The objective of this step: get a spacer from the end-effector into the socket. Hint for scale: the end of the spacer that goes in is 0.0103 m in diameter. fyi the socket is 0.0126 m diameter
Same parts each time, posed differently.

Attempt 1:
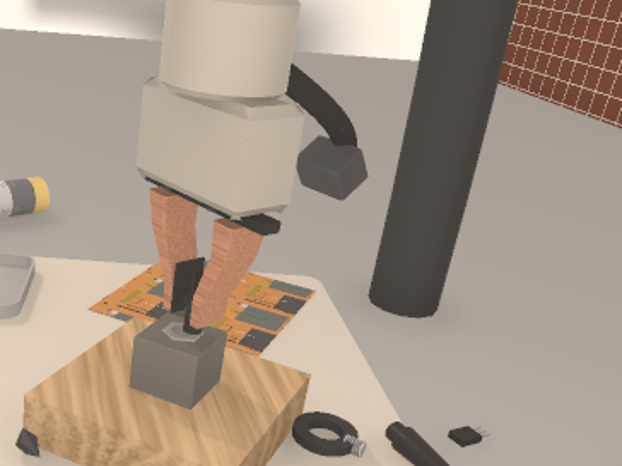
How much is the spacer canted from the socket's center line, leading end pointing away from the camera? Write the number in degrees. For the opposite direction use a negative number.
1
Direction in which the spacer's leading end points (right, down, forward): [-0.11, 0.87, 0.48]

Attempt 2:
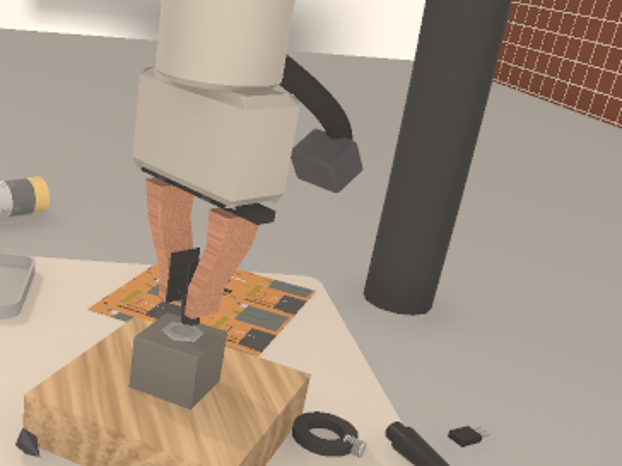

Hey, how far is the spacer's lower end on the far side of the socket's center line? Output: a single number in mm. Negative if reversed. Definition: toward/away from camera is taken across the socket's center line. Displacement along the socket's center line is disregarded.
3.1

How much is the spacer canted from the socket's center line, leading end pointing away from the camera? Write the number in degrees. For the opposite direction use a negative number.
-2
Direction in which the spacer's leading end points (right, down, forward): [-0.01, 0.91, 0.42]

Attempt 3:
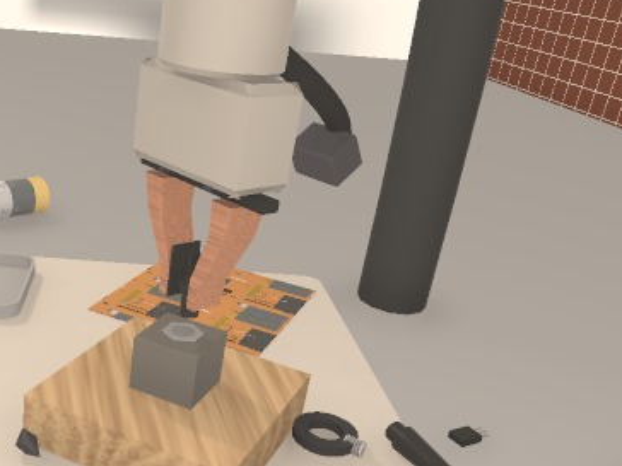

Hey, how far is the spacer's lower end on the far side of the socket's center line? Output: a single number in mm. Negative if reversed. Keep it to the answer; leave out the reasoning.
1.9

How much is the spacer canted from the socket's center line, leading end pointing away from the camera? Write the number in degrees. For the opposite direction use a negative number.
1
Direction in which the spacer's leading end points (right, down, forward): [-0.08, 0.88, 0.47]
